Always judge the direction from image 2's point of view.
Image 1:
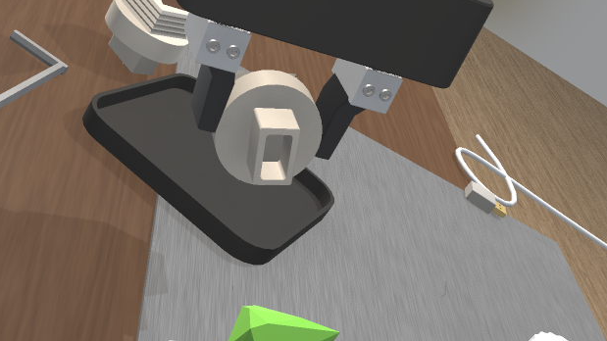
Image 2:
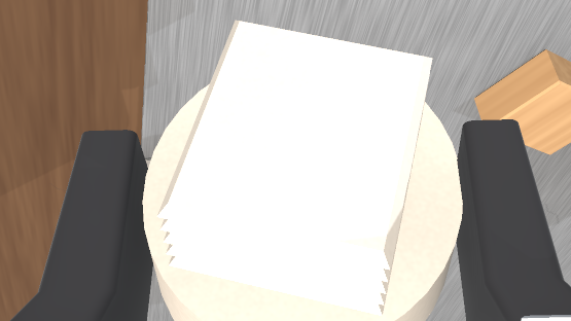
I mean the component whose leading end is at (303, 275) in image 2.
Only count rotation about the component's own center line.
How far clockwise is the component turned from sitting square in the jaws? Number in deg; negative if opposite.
14.2
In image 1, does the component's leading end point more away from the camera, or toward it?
Toward
